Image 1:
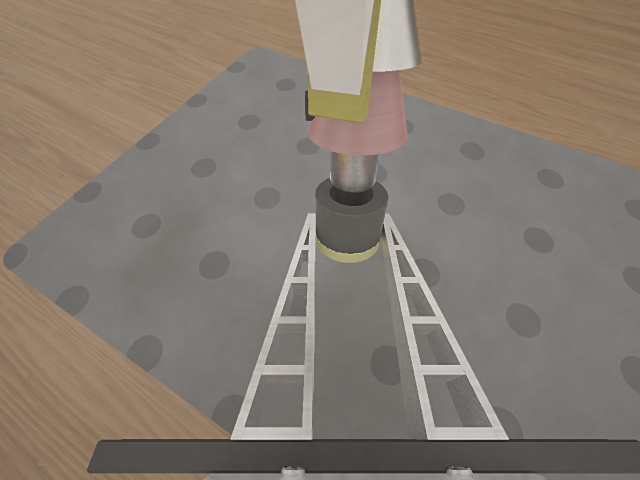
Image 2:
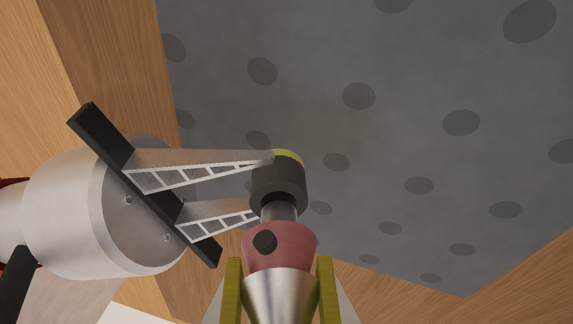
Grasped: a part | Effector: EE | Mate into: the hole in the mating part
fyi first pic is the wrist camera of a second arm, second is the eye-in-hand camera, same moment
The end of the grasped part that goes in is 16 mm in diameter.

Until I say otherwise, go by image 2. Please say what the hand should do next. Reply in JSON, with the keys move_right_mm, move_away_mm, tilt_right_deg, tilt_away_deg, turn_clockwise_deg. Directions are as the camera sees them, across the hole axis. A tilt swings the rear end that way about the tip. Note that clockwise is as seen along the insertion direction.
{"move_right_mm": 0.0, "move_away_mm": 0.0, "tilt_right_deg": 0, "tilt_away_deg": 0, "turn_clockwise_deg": 0}
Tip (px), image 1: (352, 180)
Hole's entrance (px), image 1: (351, 192)
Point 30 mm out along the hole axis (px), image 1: (359, 107)
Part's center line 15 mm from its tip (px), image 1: (356, 140)
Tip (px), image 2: (278, 212)
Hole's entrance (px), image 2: (278, 203)
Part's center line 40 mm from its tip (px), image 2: (280, 297)
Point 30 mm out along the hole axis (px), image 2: (279, 260)
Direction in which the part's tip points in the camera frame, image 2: [-0.03, -0.64, 0.76]
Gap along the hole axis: 5 mm
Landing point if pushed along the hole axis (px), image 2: (278, 203)
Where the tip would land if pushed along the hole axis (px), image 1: (351, 192)
